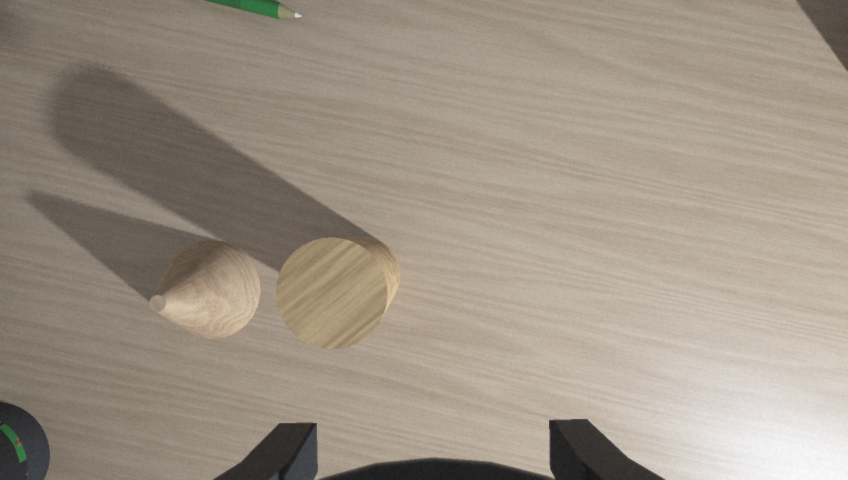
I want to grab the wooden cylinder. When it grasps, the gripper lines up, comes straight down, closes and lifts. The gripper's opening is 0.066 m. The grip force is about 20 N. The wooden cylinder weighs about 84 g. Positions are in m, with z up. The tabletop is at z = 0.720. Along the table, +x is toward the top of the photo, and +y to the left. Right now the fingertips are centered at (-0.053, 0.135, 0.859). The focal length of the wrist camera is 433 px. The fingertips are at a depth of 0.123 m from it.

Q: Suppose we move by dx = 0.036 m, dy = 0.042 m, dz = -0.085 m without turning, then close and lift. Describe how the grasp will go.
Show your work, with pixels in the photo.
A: Open fingertips: (275, 284) and (411, 282)
Their height above the table: 0.054 m
Way in: clear.
The fingers overlap it by 0.027 m from their tips.
Width at the pads: 0.046 m
Once gripped, the pads press on it head-on.
Weight: about 84 g
Center of mass: (349, 282), 0.001 m horizontally from the middle of where it's gripped
The pads can hold that.
Answer: It's held firmly, and lifts cleanly.
